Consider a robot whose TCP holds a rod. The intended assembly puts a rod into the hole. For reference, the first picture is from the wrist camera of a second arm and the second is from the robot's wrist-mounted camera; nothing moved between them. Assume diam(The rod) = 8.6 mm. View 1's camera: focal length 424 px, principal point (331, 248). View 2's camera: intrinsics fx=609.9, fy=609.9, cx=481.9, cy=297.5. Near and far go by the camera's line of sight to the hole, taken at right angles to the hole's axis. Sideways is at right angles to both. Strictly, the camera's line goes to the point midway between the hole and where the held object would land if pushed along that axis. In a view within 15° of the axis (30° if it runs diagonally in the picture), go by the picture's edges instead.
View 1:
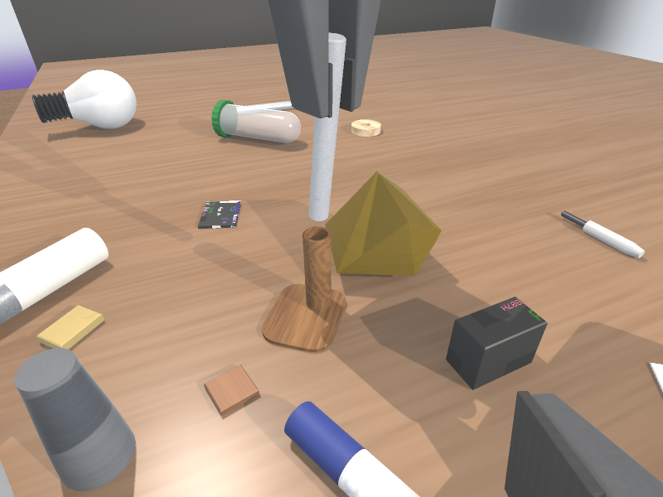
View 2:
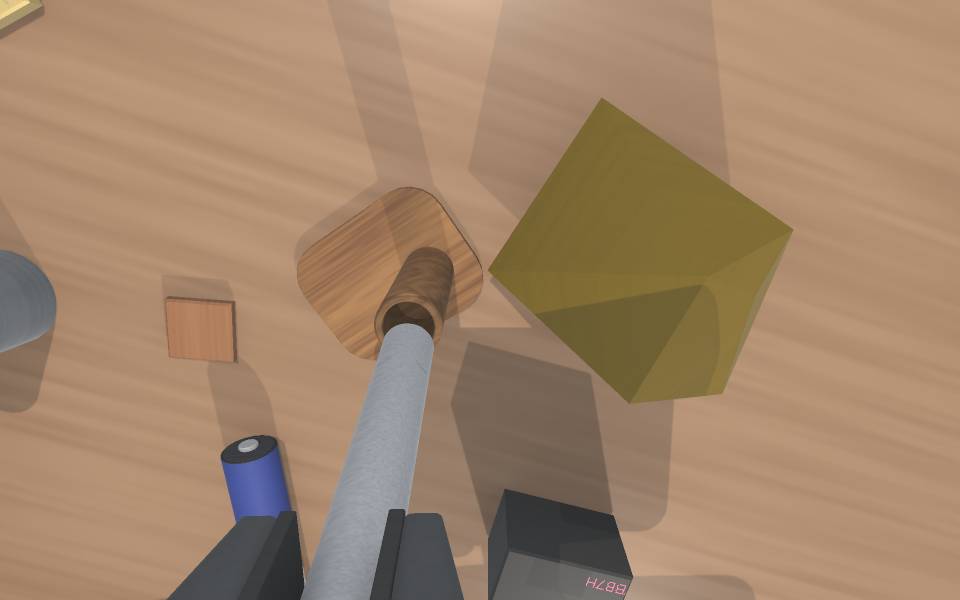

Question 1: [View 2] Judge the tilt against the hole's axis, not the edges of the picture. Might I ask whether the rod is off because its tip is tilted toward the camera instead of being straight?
Yes
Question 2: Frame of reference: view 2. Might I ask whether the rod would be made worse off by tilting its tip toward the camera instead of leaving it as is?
Yes
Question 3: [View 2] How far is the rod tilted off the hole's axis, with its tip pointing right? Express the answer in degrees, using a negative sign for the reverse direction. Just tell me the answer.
-2.7
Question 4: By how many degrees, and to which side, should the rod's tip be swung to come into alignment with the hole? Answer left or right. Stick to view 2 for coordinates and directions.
2.7 degrees, right
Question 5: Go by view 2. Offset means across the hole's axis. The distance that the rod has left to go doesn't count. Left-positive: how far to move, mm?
1.1 mm
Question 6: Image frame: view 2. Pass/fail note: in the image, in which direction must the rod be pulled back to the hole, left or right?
Left
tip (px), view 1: (318, 216)
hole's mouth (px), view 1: (316, 233)
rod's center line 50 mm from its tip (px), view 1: (327, 104)
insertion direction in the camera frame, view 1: [0.01, 0.81, 0.58]
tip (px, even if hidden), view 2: (408, 344)
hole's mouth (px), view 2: (408, 327)
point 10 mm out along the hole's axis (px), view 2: (400, 346)
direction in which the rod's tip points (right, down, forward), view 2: [0.01, -0.42, 0.91]
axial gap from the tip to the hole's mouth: 0.0087 m
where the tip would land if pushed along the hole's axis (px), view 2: (414, 327)
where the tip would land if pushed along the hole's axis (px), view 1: (318, 232)
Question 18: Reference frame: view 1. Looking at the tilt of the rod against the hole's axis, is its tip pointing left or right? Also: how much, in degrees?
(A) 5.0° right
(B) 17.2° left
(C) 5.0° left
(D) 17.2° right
C
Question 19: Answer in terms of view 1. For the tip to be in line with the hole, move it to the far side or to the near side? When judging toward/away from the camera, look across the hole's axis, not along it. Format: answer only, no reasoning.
near side
